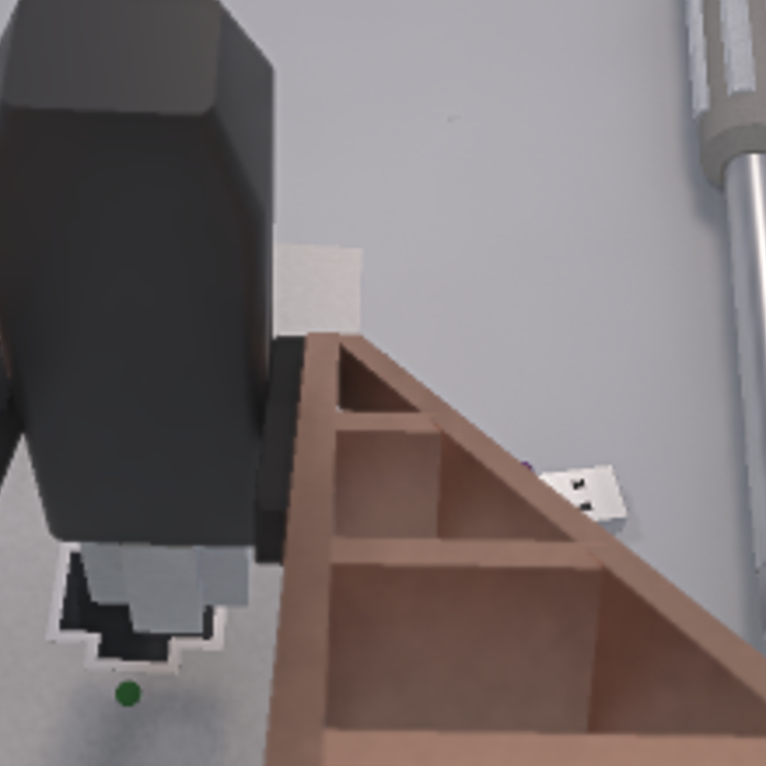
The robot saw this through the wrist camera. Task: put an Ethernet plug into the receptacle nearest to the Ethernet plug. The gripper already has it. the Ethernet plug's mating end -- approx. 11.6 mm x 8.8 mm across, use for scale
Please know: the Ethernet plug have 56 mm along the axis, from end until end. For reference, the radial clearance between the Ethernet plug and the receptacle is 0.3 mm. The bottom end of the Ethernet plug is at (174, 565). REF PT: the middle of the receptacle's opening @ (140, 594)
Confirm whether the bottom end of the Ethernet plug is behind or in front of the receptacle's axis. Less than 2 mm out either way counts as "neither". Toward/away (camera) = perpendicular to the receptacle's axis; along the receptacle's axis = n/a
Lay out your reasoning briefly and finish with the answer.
Tip at (174, 565), receptacle at (140, 594)
Gap along the axis ≈ 9.6 mm
Pushed straight in, it lands at (175, 621)
Its miss has a component of 29.2 px toward the viewer
Scale that way ≈ 11.29 px/mm
Offset = 29.2 / 11.29 = 2.6 mm
So: In front

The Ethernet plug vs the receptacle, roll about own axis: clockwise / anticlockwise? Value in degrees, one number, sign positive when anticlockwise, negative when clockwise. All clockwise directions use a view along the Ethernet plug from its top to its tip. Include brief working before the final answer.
Across its tip, its midline runs from (97, 562) to (250, 567)
Matched to the receptacle, that would run from (97, 561) to (250, 568)
So it's rolled about 1° anticlockwise
So: 1

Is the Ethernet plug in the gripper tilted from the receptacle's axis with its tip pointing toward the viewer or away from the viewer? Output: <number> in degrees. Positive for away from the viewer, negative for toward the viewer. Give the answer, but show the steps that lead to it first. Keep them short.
If it were straight, the Ethernet plug would be seen about 28° from end-on
It's seen about 25° from end-on
Its top leans 28 - 25 = 3° toward the viewer, so its tip points away from the viewer
So: 3

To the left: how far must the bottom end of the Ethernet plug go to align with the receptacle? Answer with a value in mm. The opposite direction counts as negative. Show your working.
Tip at (174, 565), receptacle at (140, 594)
Gap along the axis ≈ 9.6 mm
Pushed straight in, it lands at (175, 621)
Its miss has a component of 33.6 px to the right
Scale that way ≈ 12.48 px/mm
Offset = 33.6 / 12.48 = 2.7 mm
So: 2.7

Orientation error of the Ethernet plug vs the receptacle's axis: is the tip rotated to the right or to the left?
Right

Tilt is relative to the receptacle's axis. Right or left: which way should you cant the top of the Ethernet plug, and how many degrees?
Right, 2 degrees
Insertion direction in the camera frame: [-0.09, 0.61, 0.79]
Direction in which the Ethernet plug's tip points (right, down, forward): [-0.05, 0.57, 0.82]
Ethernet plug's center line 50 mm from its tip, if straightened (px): (166, 97)
